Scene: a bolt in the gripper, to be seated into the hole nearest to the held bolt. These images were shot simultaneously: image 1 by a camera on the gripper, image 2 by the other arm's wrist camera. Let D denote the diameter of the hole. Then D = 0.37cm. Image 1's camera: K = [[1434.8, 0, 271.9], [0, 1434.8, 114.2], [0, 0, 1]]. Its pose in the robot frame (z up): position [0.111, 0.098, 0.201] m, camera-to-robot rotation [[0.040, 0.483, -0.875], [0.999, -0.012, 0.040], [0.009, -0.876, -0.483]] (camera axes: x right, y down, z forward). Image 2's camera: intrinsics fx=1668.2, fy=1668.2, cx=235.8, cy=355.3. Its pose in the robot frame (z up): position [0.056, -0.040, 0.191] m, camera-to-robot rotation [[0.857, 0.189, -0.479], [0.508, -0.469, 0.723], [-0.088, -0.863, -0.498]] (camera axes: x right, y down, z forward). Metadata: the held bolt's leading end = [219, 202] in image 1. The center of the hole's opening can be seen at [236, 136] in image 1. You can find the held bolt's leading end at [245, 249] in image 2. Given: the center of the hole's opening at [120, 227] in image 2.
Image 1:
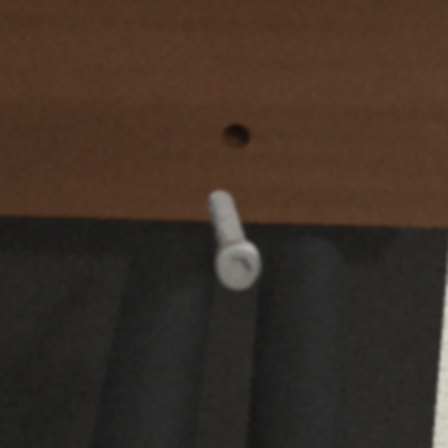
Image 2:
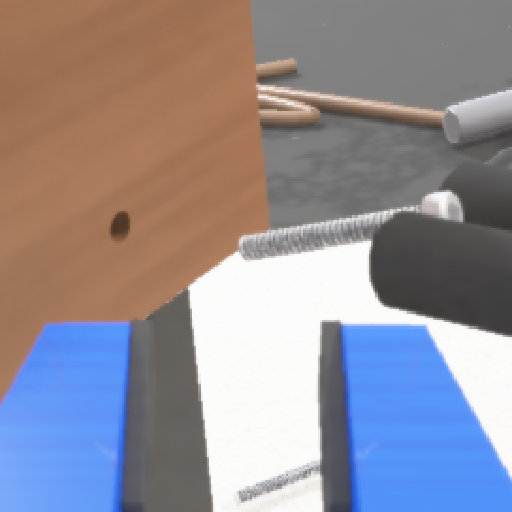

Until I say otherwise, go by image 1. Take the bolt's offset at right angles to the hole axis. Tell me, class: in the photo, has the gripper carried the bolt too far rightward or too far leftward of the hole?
It has carried it too far leftward.

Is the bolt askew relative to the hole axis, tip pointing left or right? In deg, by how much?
6° left

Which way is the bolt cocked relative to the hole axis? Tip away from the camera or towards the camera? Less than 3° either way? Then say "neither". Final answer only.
away

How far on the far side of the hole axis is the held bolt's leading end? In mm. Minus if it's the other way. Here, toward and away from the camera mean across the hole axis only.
-1

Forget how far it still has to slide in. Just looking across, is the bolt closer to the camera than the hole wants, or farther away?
closer
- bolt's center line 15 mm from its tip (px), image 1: [230, 238]
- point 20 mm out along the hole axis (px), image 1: [226, 220]
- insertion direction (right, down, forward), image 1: [0.04, -0.48, 0.88]
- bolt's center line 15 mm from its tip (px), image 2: [364, 228]
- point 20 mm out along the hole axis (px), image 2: [262, 260]
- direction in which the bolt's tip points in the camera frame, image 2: [-0.83, 0.11, 0.55]
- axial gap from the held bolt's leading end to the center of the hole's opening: 18 mm
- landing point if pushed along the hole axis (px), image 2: [114, 218]
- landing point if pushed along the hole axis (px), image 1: [229, 126]
